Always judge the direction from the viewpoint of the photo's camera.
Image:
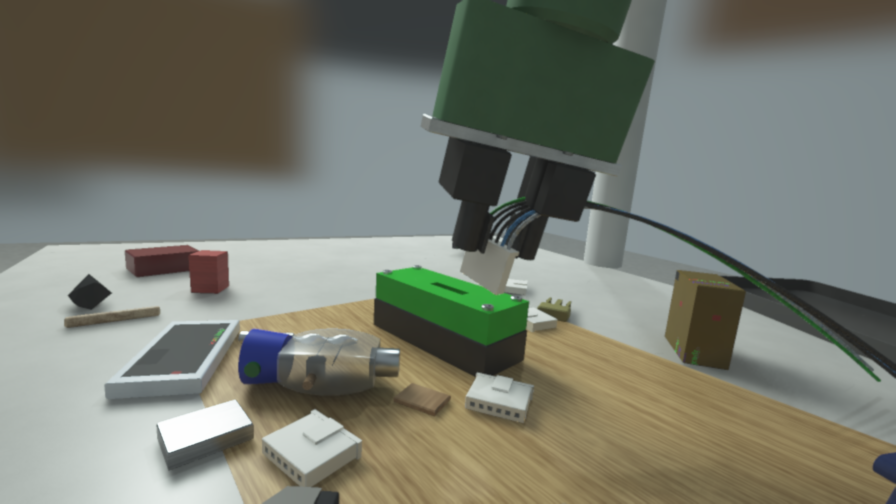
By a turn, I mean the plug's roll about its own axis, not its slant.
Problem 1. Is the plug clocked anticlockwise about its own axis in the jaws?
Yes
